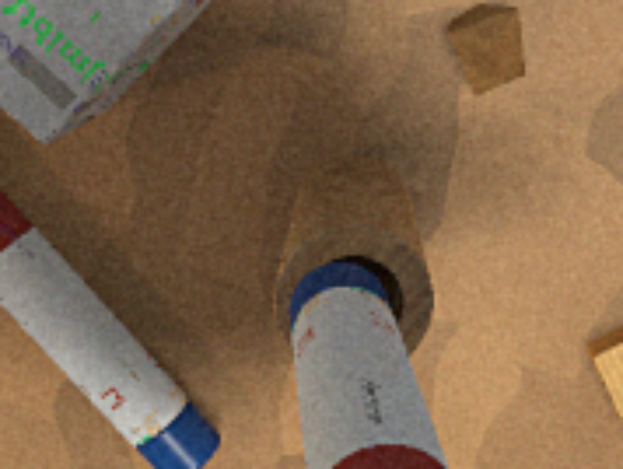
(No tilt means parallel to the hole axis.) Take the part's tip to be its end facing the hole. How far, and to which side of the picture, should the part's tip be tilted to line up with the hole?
5° to the right
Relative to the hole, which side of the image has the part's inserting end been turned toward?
Left
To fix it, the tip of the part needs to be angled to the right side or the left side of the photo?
It needs to be angled to the right side.
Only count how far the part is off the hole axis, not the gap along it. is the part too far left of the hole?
yes
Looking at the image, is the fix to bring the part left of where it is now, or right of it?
The fix is to bring it right.
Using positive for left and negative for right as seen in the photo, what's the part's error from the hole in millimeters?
+2.7 mm
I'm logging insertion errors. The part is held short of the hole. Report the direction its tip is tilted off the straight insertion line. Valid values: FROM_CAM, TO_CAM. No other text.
TO_CAM
